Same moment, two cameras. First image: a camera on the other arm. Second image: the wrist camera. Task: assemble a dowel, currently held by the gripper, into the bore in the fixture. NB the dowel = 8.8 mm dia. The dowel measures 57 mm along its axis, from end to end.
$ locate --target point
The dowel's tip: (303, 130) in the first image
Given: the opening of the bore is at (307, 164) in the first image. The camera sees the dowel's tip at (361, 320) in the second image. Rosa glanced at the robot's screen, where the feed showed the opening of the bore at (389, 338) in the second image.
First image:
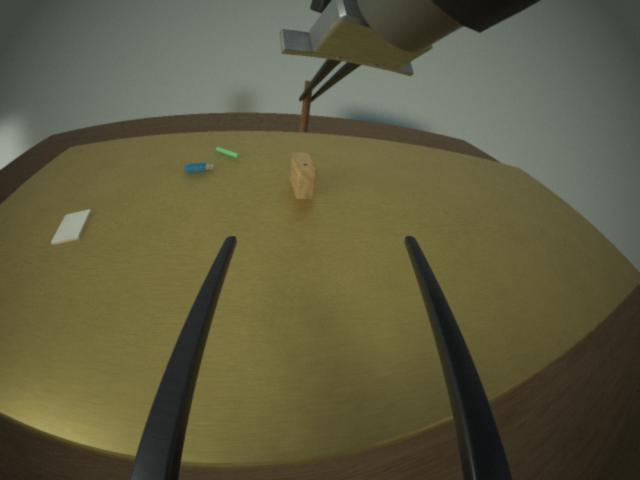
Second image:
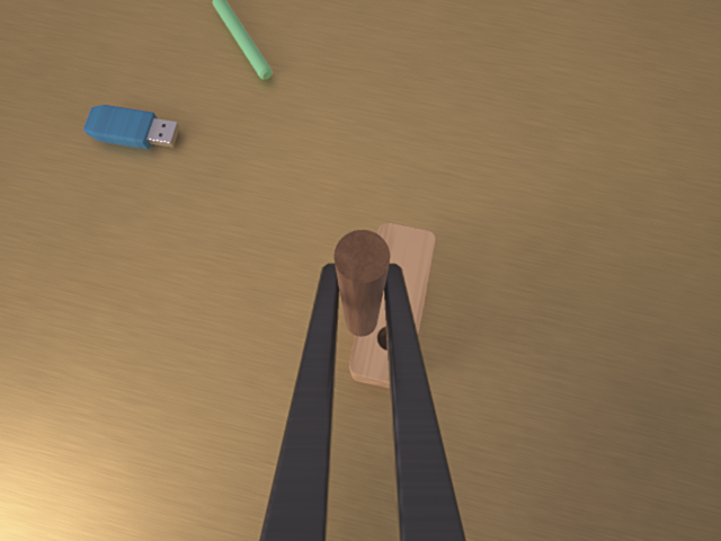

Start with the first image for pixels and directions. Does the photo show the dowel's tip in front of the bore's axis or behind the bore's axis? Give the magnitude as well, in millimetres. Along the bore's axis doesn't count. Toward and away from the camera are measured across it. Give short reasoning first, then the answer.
Bottom at (303, 130), bore at (307, 164)
Gap along the axis ≈ 42.9 mm
Pushed straight in, it lands at (299, 165)
Its miss has a component of 1.7 px toward the viewer
Scale that way ≈ 0.3 px/mm
Offset = 1.7 / 0.3 = 5.7 mm
Final answer: in front, 5.7 mm
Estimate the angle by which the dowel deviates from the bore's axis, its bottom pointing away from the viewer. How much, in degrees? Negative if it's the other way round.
0
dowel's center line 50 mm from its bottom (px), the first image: (308, 87)
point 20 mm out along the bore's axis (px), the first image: (309, 149)
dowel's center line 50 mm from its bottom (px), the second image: (362, 268)
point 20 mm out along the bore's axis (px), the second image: (393, 329)
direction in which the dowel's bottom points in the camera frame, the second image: [0.00, 0.28, 0.96]
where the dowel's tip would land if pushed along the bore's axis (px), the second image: (361, 341)
